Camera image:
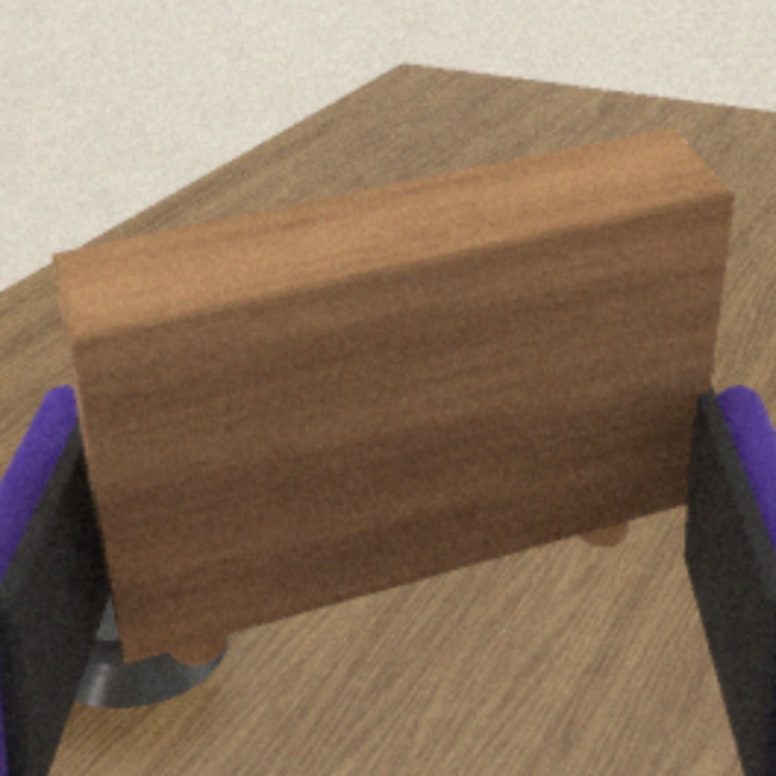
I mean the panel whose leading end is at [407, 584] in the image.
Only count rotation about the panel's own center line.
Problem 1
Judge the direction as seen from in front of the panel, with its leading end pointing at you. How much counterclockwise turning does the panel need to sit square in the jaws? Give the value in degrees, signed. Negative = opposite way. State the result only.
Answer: 20
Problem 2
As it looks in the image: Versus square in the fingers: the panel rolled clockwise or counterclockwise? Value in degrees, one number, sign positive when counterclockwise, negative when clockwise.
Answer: 20
